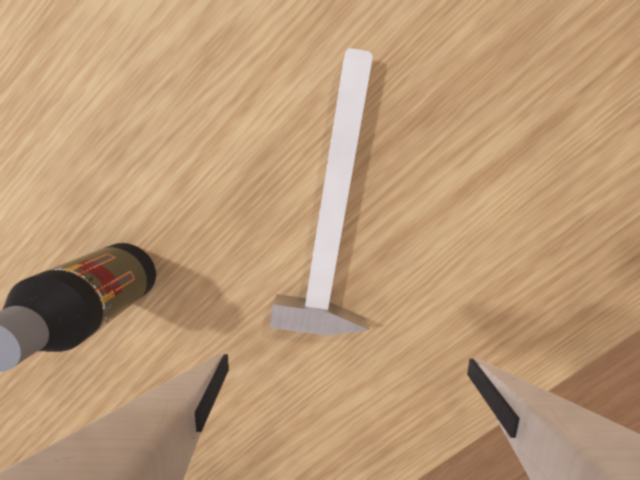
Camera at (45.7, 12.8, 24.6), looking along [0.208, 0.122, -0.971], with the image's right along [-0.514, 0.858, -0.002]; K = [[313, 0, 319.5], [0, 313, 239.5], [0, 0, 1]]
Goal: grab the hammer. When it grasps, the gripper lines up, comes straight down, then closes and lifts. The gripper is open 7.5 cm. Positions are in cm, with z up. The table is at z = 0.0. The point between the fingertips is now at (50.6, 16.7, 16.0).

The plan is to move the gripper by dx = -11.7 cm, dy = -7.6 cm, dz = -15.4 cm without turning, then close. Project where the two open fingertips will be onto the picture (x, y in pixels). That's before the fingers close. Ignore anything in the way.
(271, 44) and (381, 46)

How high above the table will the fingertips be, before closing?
0.6 cm

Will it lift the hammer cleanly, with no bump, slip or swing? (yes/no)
no
